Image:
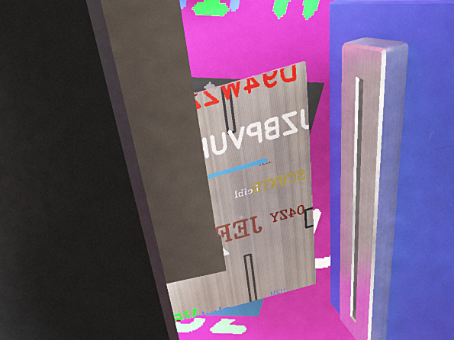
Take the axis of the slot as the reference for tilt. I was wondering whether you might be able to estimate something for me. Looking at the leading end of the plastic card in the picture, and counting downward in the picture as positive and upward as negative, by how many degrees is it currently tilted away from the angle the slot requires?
-2.8°
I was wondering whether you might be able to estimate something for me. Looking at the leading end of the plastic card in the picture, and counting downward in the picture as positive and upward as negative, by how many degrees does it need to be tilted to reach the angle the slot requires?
+2.8°
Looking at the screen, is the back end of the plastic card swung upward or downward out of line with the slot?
downward
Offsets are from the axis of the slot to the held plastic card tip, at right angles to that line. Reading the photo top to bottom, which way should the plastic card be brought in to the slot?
Toward the bottom
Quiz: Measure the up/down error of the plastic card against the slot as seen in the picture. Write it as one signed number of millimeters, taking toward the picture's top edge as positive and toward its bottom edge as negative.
+8.7 mm
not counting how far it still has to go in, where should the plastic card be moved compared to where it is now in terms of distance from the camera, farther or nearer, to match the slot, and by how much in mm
nearer, 8.6 mm
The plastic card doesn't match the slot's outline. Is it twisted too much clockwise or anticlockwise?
anticlockwise
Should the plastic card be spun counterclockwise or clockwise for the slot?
Clockwise
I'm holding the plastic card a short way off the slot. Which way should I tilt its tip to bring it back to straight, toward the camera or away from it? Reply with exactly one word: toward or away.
toward
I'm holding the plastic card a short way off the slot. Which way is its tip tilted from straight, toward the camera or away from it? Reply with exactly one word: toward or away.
away
